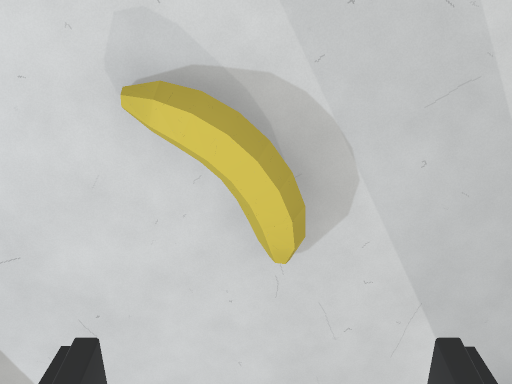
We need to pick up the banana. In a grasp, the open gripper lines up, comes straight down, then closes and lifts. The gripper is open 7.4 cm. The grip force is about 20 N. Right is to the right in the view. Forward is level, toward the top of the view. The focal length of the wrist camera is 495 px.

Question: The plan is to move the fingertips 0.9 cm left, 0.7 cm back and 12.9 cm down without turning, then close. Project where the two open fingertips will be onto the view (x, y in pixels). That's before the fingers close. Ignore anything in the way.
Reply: [166, 172] and [324, 172]

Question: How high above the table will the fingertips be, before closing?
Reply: 2.3 cm

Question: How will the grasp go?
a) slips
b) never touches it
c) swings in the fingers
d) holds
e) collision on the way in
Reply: a
